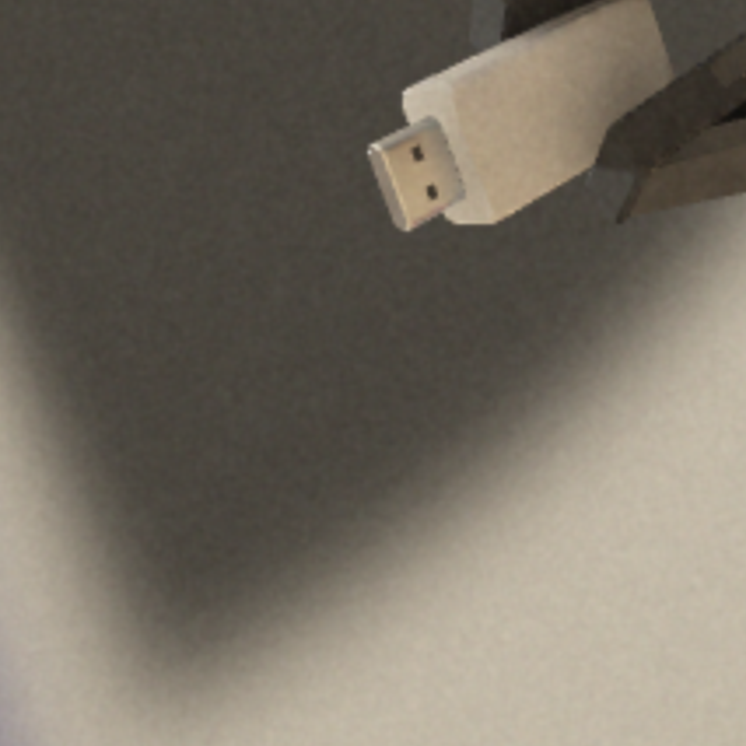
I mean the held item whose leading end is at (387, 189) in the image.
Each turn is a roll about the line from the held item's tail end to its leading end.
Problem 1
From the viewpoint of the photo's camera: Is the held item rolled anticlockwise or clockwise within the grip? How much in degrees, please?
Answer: clockwise, 31°
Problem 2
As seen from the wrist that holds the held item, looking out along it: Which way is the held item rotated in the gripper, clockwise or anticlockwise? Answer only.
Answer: anticlockwise
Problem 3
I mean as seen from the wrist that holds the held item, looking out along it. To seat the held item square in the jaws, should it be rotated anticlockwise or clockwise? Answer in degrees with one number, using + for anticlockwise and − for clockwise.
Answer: -31
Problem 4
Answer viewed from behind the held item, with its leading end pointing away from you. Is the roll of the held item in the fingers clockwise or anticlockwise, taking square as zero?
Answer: anticlockwise
